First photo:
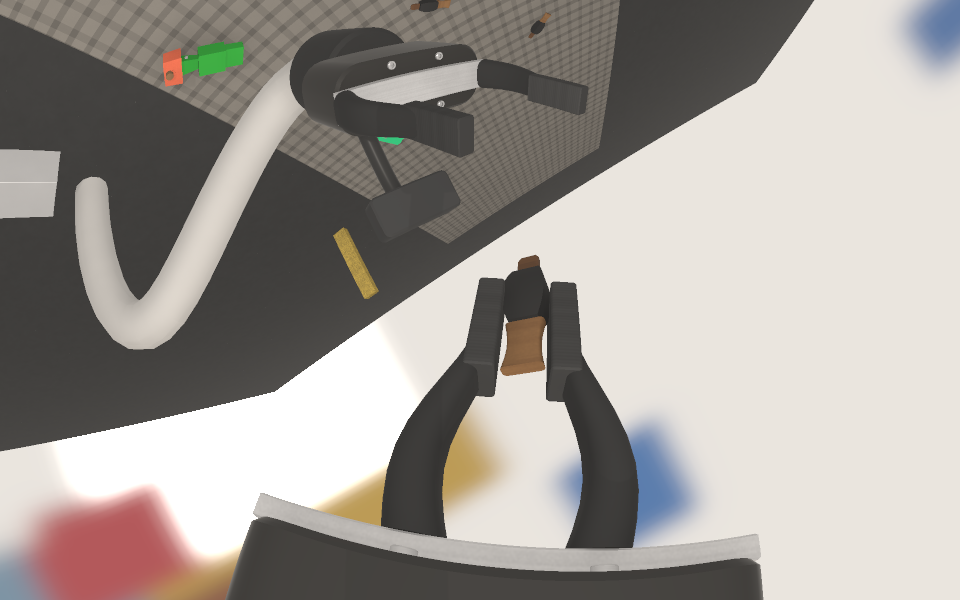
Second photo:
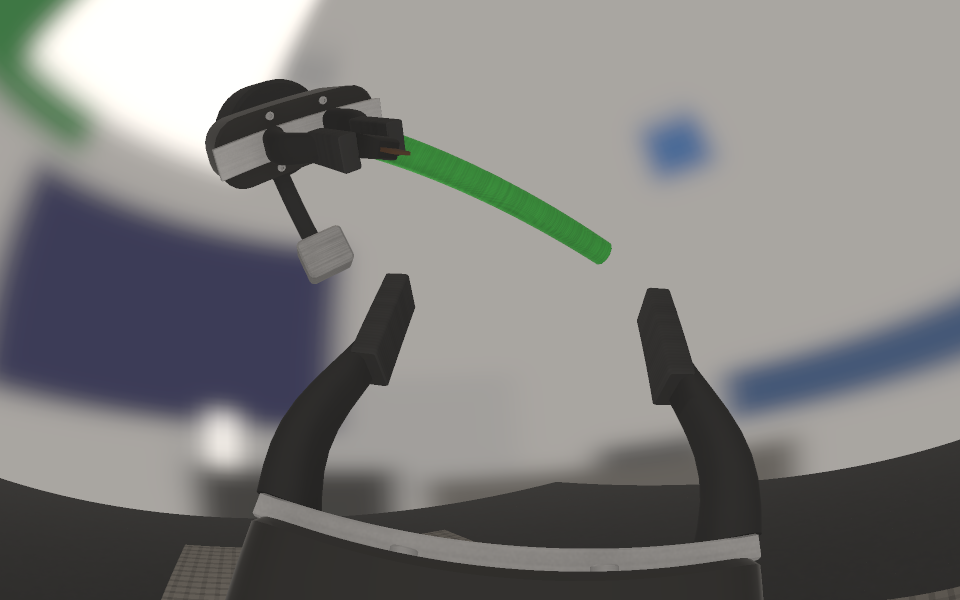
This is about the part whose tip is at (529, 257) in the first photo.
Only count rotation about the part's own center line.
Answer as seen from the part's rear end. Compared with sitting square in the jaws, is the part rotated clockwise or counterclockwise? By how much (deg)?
20 degrees counterclockwise
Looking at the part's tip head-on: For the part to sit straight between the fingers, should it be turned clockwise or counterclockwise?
Counterclockwise
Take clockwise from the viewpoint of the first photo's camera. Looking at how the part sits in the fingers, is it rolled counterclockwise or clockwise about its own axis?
Counterclockwise
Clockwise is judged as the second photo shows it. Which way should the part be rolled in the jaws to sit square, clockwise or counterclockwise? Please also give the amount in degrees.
20 degrees counterclockwise
